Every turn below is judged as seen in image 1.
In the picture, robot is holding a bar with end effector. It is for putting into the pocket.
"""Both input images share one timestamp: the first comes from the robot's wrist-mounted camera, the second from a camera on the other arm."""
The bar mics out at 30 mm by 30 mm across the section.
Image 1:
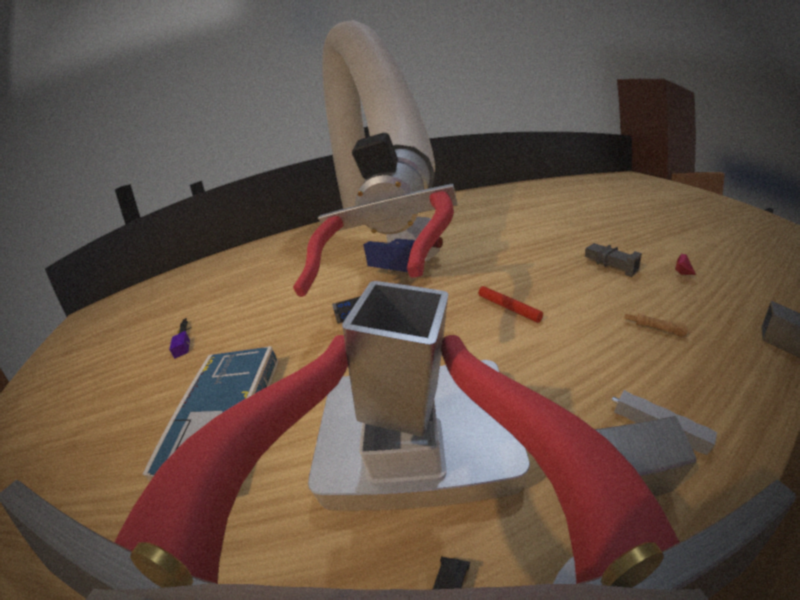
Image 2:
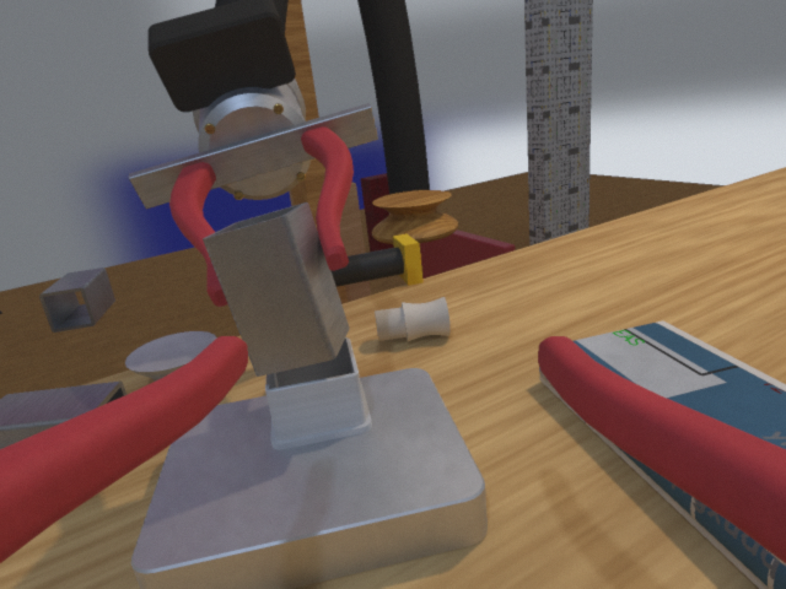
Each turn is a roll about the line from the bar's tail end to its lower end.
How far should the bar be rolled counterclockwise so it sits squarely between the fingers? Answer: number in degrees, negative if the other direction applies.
16
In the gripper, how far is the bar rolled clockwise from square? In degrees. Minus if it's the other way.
16
